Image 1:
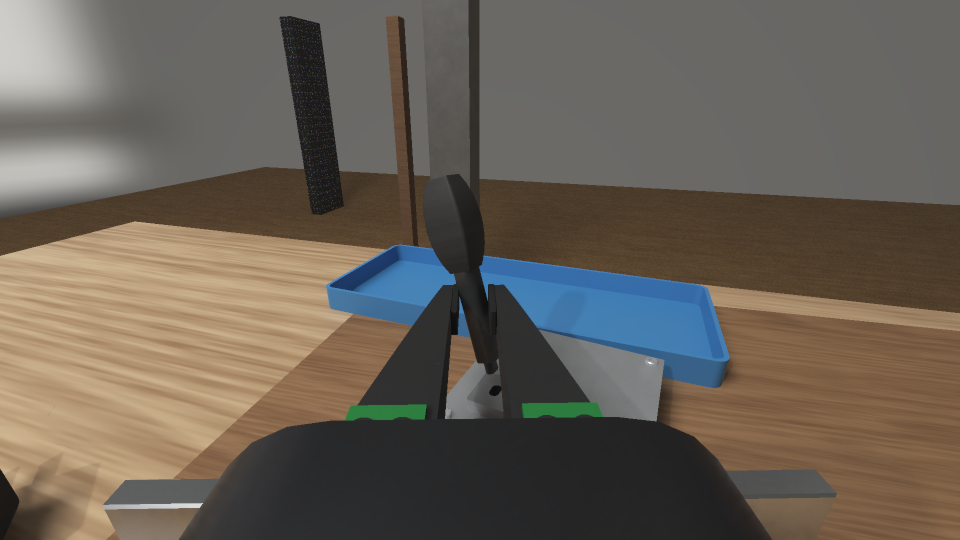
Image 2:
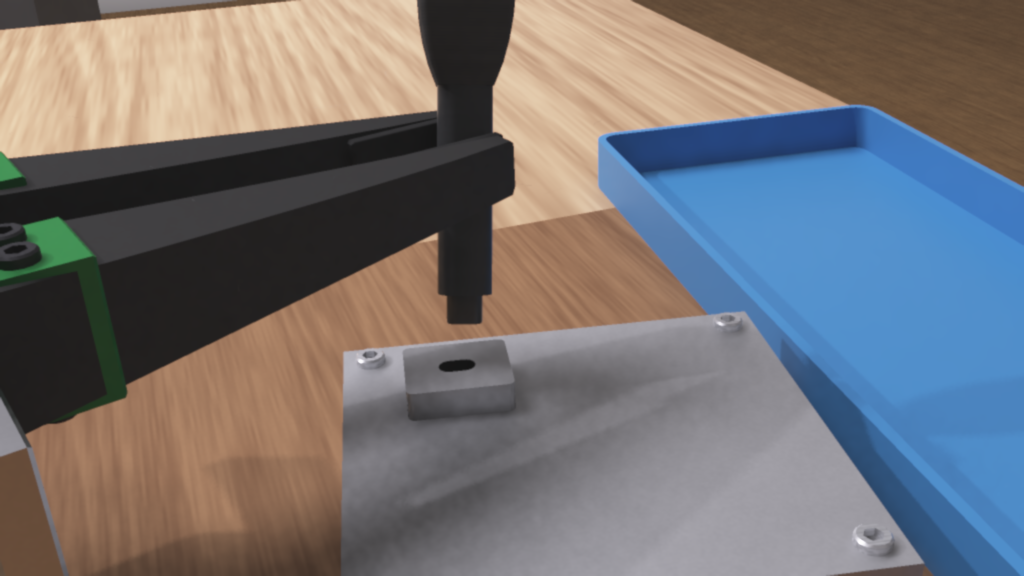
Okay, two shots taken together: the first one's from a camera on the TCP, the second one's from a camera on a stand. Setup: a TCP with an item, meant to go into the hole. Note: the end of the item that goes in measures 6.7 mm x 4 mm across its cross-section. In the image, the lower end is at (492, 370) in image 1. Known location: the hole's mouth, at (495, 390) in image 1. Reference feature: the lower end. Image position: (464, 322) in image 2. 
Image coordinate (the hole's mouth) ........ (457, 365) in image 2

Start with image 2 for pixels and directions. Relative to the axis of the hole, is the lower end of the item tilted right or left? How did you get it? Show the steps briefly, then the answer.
Lower end at (464, 322)
50 mm back along its center line: (464, 51)
If it were straight, that would be at (446, 60)
The difference has a component of 20.3 px right
At about 5.72 px/mm, that's 20.3 / 5.72 = 3.5 mm
Its tail end leans asin(3.5 / 50) = 4° that way, so its lower end points left
Final answer: left
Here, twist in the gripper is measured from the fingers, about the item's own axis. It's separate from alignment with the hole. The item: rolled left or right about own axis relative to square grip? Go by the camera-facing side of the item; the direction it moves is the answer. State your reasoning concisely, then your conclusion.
Across its lower end, its midline runs from (447, 323) to (482, 322)
Square in the fingers, that would run from (449, 324) to (479, 321)
So it's rolled about 29° left
Final answer: left
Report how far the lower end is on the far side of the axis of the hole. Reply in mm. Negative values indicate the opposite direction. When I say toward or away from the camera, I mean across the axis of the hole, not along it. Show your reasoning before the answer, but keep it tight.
Image 2: lower end at (464, 322), hole at (457, 365)
Image 1: lower end at (492, 370), hole at (495, 390)
Let g be the gap along the axis, d the offset away from image 2's camera, and s the offset to the right in image 2
s ≈ 2.0 mm
In image 2 it looks 7.9 mm out along the axis: 0.87 g + 0.5 d = 7.9
In image 1 it looks -1.4 mm across the axis (right is positive): -0.89 d + 0.45 s = -1.4
Solving: g = 7.6 mm, d = 2.6 mm
Final answer: 2.6
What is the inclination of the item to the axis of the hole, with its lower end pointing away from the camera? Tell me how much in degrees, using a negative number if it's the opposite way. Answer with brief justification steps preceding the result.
If it were straight, the item would be seen about 62° from end-on
It's seen about 81° from end-on
Its tail end leans 81 - 62 = 19° away from the camera, so its lower end points toward the camera
Final answer: -19
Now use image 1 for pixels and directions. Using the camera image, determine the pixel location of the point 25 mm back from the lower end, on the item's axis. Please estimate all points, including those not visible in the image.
(477, 314)
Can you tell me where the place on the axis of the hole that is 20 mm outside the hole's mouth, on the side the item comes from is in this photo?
(496, 349)
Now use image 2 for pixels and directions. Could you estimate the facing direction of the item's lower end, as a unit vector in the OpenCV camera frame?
[-0.01, 0.99, 0.14]
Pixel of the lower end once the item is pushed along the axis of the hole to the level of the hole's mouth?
(467, 358)
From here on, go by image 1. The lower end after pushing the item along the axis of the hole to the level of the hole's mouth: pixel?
(492, 385)
